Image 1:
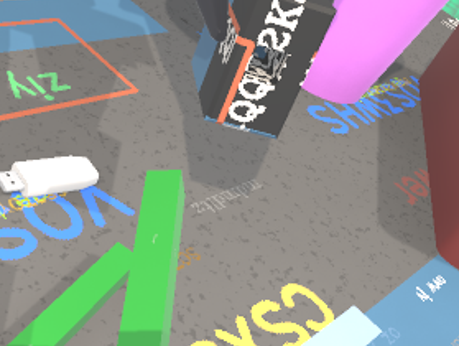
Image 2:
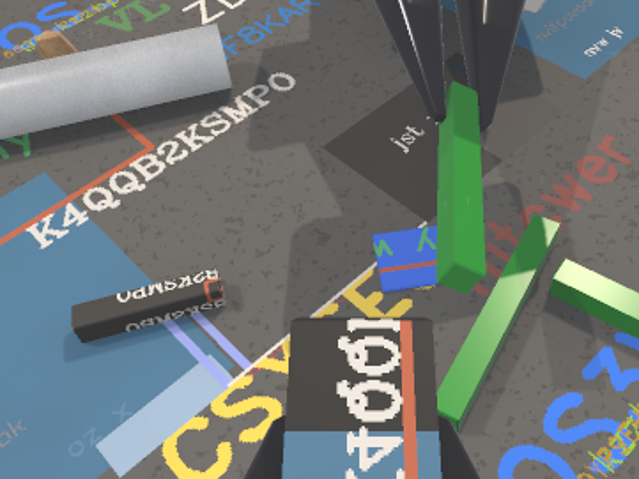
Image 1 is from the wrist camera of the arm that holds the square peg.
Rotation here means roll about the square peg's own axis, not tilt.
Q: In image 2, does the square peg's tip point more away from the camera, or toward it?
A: Toward

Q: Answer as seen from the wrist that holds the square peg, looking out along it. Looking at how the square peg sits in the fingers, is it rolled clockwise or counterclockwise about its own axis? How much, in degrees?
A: 9 deg counterclockwise

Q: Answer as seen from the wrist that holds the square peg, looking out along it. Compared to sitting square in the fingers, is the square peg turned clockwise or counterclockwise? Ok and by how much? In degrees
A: 9 deg counterclockwise
